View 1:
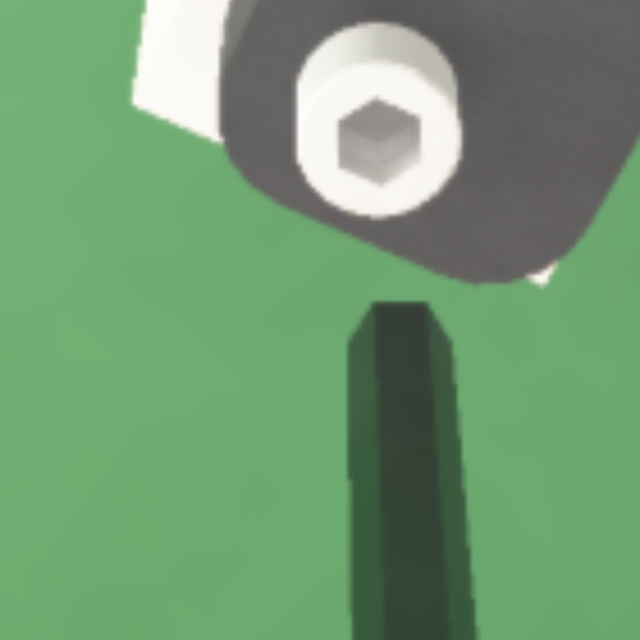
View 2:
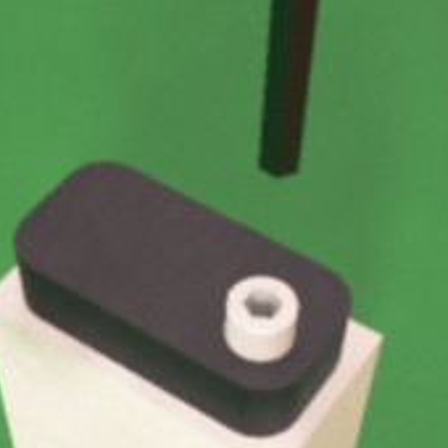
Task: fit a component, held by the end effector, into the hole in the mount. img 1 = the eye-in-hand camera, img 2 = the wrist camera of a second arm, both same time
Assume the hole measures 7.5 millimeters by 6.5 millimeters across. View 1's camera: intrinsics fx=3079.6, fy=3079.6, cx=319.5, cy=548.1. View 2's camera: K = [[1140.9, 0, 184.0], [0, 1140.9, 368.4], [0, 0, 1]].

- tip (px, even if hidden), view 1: (399, 340)
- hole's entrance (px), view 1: (378, 142)
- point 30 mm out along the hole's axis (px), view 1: (386, 311)
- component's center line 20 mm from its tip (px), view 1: (406, 483)
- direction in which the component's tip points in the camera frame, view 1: [0.00, -0.50, 0.87]
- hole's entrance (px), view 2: (262, 303)
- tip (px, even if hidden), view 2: (279, 164)
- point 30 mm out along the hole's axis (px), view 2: (274, 185)
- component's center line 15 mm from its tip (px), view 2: (286, 88)
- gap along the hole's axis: 33.8 mm
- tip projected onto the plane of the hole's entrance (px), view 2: (265, 300)
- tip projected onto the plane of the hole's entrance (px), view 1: (389, 146)
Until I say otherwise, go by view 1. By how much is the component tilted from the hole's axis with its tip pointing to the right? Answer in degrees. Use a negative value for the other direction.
0
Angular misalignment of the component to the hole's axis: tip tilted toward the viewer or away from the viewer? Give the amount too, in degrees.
0°
